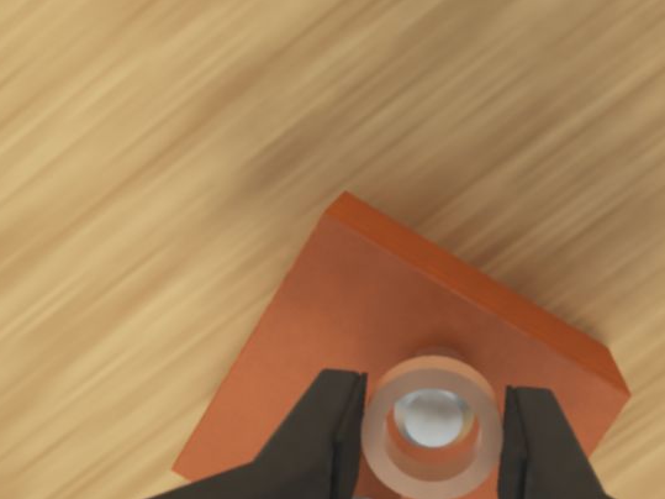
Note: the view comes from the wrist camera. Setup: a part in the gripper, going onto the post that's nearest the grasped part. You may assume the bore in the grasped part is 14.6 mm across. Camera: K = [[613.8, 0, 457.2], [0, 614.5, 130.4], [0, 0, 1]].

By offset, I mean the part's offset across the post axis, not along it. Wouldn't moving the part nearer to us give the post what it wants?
No
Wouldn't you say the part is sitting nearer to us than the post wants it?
Yes
